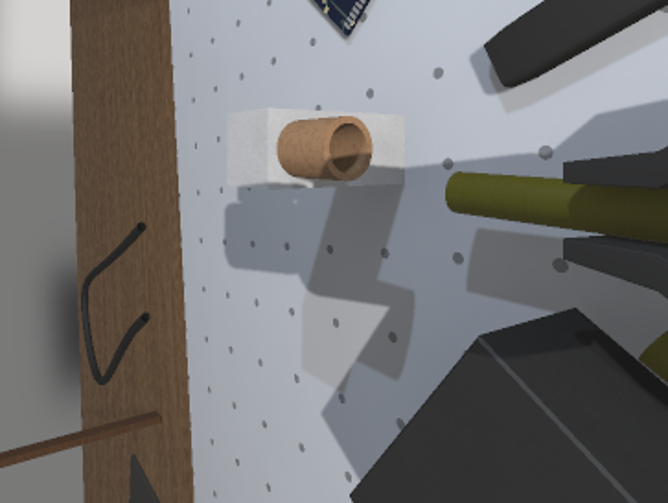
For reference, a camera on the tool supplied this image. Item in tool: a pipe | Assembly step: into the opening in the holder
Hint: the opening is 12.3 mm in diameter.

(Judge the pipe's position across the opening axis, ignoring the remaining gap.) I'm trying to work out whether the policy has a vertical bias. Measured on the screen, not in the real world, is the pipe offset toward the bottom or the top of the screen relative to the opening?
Bottom
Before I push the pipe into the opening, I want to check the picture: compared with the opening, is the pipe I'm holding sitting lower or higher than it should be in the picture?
lower
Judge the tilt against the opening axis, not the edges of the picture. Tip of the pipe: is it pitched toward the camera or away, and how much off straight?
Toward, 2°
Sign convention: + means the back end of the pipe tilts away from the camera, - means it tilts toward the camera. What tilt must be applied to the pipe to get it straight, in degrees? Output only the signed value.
-2
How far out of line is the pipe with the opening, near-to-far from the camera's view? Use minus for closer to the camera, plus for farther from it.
+27.3 mm
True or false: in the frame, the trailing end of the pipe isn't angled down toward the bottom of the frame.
False
